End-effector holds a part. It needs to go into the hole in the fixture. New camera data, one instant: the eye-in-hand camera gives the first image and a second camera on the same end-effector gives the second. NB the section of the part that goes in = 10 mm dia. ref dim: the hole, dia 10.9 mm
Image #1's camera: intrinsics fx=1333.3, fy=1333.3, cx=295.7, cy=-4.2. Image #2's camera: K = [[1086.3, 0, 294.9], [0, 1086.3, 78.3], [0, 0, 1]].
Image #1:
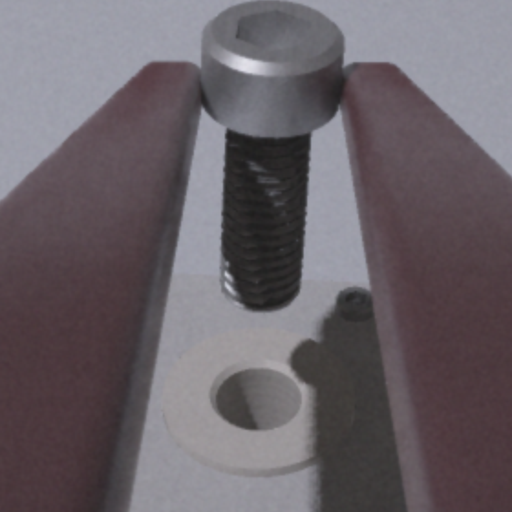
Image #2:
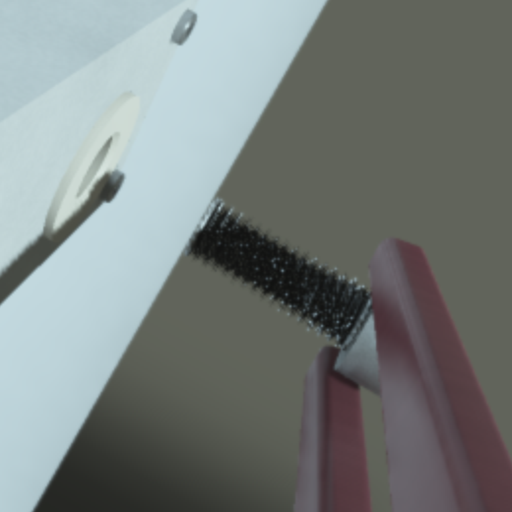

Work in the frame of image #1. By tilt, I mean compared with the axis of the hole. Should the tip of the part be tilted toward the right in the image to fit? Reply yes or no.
yes
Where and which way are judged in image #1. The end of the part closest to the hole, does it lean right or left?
It leans left.
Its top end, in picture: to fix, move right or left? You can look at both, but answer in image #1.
left
